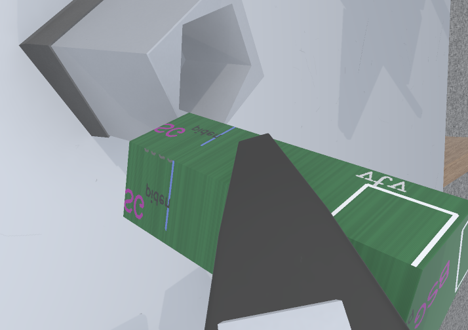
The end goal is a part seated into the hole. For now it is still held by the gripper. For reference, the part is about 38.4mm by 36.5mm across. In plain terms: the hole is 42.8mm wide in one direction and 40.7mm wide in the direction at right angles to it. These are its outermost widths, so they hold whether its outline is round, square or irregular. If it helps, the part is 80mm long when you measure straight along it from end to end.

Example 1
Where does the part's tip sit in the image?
[167, 172]
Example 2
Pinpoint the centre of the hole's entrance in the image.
[215, 66]
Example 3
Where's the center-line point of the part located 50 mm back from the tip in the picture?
[302, 236]
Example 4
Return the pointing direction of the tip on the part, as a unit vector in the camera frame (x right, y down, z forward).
[-0.66, -0.30, 0.69]
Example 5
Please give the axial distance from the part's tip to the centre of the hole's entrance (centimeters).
0.43 cm
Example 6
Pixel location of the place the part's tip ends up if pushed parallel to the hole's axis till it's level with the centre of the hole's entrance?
[158, 169]
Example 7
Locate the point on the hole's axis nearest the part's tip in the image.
[225, 67]
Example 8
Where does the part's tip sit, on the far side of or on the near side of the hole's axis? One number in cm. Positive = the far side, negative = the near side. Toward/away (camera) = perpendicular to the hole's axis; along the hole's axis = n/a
-1.90
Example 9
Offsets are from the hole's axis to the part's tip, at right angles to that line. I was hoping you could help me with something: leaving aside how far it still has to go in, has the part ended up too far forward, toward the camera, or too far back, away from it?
forward
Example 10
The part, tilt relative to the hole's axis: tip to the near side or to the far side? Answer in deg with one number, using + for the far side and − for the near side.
4.2
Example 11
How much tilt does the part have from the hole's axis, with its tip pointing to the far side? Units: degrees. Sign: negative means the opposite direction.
4.2
